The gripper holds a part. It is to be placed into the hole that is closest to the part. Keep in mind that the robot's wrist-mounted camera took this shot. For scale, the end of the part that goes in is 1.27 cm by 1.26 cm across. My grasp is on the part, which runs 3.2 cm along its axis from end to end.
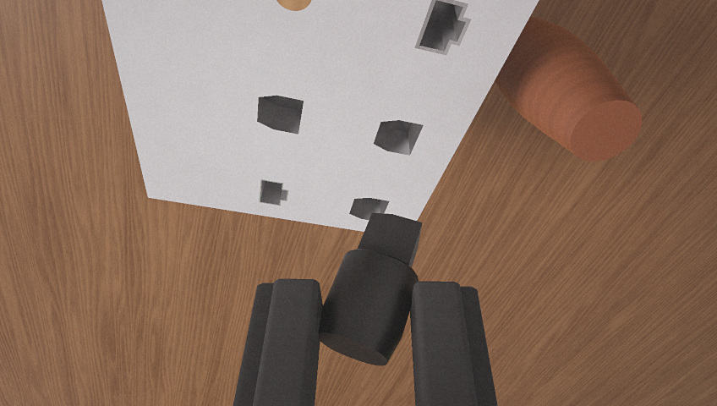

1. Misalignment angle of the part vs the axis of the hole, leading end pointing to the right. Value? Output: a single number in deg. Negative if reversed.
19
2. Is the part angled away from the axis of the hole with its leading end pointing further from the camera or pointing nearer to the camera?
Nearer
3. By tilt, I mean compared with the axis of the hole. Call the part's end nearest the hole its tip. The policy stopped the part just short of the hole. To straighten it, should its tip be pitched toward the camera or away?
Its tip should be pitched away from the camera.
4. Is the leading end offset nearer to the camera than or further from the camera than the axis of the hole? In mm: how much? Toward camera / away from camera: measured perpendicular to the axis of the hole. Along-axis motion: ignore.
2.4 mm nearer
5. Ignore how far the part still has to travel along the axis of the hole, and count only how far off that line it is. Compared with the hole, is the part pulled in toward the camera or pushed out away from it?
Pulled in
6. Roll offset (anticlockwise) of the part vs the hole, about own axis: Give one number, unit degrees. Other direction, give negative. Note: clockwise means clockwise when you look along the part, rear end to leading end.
13
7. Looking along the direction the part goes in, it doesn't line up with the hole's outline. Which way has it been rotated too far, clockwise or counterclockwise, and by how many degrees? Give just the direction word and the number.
counterclockwise 13
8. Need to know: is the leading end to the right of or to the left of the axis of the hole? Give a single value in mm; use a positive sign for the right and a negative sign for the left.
-1.5
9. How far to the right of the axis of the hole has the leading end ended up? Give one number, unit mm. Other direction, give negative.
-1.5
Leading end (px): [395, 228]
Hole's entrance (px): [396, 137]
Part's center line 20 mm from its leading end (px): [370, 299]
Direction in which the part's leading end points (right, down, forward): [0.34, -0.78, 0.53]
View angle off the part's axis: 59 deg
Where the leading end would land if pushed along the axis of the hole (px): [391, 131]
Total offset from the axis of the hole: 2.8 mm
